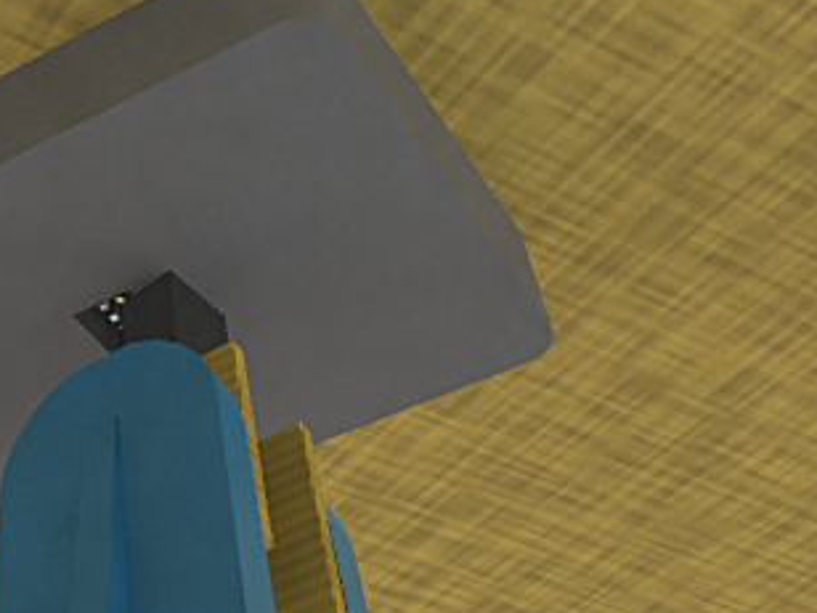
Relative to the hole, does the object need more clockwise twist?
Yes.
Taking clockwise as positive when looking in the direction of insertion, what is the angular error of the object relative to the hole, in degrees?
-9.0°
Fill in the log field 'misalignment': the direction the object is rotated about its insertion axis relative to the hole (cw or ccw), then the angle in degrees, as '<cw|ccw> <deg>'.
ccw 9.0
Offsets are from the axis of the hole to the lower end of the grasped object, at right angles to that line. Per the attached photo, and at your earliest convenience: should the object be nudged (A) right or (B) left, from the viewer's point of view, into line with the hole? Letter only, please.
B
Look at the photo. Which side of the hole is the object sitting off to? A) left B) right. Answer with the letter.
B
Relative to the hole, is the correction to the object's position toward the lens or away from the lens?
Away from the lens
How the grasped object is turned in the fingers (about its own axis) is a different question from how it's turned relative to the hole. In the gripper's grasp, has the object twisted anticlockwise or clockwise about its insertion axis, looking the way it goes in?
Anticlockwise
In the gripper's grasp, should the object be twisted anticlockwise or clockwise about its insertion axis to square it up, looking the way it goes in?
Clockwise
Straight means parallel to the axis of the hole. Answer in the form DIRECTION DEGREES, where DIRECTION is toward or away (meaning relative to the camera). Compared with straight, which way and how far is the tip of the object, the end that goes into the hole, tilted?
away 6.9
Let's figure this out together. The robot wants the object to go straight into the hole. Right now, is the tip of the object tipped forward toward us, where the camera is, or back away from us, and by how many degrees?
Back away from us, 6.9 degrees.
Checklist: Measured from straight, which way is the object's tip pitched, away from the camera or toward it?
The tip is pitched 6.9° away from the camera.
